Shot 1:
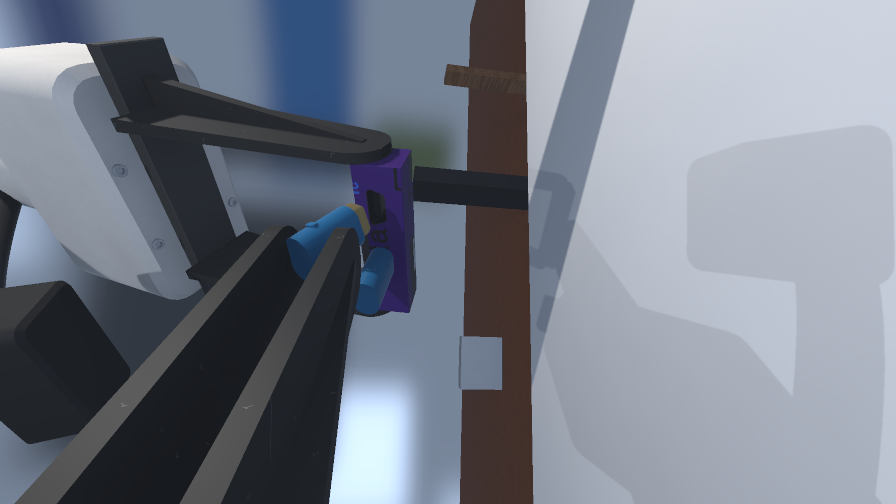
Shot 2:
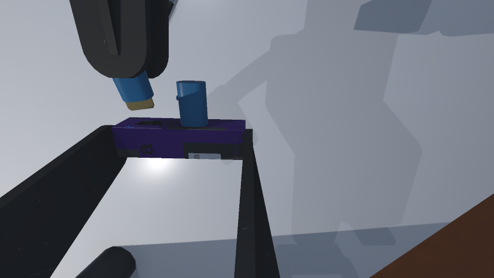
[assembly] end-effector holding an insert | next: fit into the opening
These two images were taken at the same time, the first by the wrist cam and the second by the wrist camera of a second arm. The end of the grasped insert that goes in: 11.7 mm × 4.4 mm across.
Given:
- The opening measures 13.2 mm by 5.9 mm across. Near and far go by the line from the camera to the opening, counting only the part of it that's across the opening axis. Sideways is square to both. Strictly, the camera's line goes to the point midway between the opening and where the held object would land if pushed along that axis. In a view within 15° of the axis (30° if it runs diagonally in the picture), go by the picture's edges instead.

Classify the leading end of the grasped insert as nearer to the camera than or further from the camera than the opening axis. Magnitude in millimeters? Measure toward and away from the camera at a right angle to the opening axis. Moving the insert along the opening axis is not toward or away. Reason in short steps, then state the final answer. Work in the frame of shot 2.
Shot 2: tip at [142, 107], opening at [149, 122]
Shot 1: tip at [362, 218], opening at [376, 208]
Let g be the gap along the axis, d the offset away from shot 2's camera, and s the offset to the right in shot 2
s ≈ -1.8 mm
In shot 2 it looks 7.8 mm out along the axis: 0.96 g + 0.3 d = 7.8
In shot 1 it looks 4.9 mm out along the axis: 0.56 g - 0.7 d + 0.44 s = 4.9
Solving: g = 8.5 mm, d = -1.3 mm
=> 1.3 mm nearer
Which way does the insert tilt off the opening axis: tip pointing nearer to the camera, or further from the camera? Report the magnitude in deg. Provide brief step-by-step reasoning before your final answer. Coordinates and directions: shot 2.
If it were straight, the insert would be seen about 77° from end-on
It's seen about 60° from end-on
Its back end leans 77 - 60 = 17° nearer to the camera, so its tip points further from the camera
=> 17° further
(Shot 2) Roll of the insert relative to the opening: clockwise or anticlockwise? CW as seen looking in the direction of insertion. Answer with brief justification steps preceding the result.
Across its tip, its midline runs from [132, 108] to [153, 105]
Matched to the opening, that would run from [132, 107] to [153, 107]
So it's rolled about 14° anticlockwise
=> anticlockwise
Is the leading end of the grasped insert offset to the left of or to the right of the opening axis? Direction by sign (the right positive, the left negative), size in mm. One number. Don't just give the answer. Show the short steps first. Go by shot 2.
Tip at [142, 107], opening at [149, 122]
Gap along the axis ≈ 8.6 mm
Pushed straight in, it lands at [146, 124]
Its miss has a component of 4.0 px to the left
Scale that way ≈ 2.2 px/mm
Offset = 4.0 / 2.2 = 1.8 mm
=> -1.8
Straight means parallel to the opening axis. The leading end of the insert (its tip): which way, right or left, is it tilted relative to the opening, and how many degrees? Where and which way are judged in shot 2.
Right, 10°
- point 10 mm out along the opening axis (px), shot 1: [367, 223]
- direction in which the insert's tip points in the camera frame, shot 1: [0.44, -0.50, 0.75]
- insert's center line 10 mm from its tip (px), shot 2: [135, 88]
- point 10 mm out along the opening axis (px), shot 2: [146, 103]
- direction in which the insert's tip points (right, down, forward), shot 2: [0.00, 0.73, 0.68]
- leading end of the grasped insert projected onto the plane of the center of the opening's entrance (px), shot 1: [370, 205]
